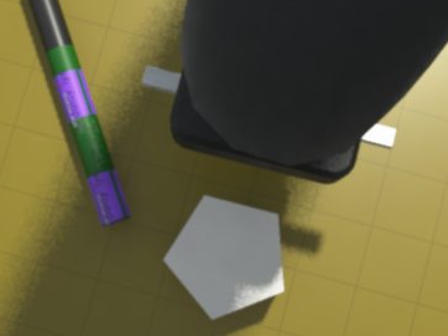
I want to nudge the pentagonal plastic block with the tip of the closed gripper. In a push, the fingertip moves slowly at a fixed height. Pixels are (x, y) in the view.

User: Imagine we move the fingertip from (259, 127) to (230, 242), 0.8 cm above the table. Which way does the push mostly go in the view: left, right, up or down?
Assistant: down

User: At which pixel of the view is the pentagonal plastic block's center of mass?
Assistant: (227, 256)

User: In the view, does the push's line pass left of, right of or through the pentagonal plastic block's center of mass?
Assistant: Through it

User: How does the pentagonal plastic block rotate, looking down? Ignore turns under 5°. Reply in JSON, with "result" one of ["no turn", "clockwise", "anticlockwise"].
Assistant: {"result": "no turn"}
